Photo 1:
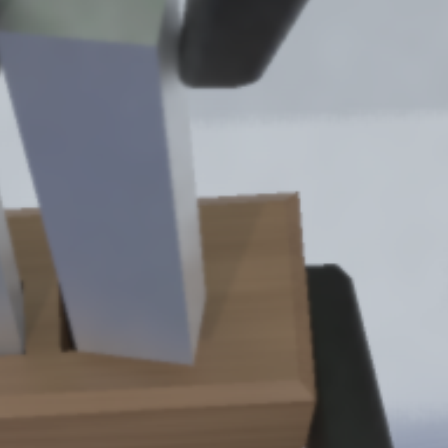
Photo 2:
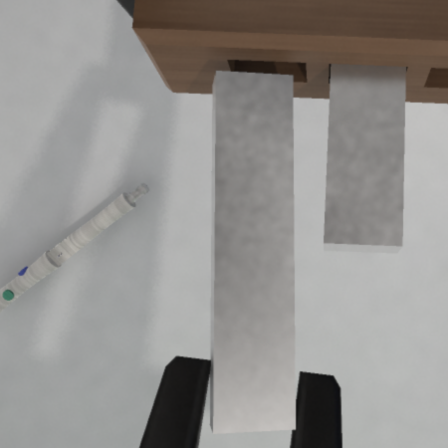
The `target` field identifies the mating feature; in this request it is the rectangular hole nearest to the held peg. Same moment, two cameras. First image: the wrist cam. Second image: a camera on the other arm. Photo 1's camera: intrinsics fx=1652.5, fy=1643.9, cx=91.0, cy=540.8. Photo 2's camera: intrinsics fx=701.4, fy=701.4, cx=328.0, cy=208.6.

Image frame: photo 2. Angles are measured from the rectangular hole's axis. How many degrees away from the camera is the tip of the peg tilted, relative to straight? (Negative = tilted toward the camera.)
-4°

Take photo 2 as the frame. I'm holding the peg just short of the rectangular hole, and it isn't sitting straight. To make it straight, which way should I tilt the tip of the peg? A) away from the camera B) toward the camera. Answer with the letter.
A

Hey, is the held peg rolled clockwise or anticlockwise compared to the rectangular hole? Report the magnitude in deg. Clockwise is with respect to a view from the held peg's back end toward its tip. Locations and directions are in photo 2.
13° clockwise

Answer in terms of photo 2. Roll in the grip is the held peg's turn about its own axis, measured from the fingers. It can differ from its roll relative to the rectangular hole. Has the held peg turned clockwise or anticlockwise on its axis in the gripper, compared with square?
clockwise

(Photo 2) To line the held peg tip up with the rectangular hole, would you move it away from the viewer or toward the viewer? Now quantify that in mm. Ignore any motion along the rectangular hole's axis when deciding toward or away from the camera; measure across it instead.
2.5 mm away

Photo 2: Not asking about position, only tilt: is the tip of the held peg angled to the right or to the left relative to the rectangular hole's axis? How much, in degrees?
4° left

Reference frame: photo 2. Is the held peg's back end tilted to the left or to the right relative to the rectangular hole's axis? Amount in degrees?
4° right
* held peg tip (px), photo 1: (141, 323)
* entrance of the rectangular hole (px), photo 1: (119, 311)
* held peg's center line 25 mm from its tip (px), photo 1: (121, 206)
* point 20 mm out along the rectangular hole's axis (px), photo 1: (112, 233)
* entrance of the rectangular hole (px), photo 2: (268, 71)
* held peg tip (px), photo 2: (251, 80)
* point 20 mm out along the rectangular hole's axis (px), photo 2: (261, 182)
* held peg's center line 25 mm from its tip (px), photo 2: (251, 226)
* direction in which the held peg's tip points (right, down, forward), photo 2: [-0.01, -0.99, 0.13]
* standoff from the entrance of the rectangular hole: 2.9 mm
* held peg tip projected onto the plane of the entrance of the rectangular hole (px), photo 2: (252, 64)
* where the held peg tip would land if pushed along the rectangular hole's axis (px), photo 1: (142, 333)
